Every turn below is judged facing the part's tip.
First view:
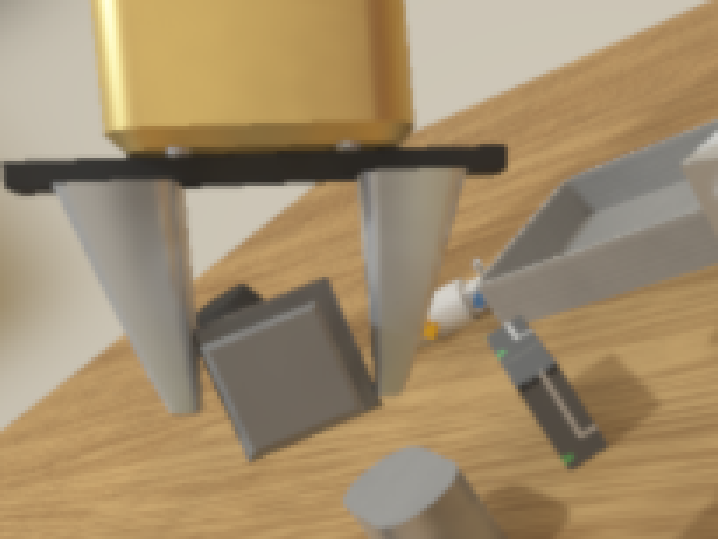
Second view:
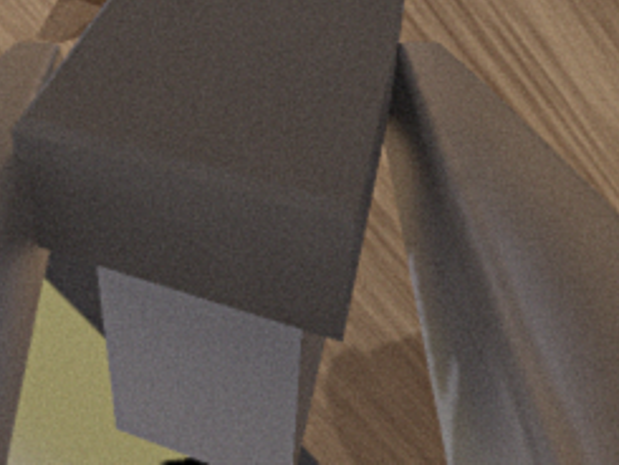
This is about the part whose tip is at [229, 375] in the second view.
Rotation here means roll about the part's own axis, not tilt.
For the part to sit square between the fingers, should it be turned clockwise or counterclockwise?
clockwise
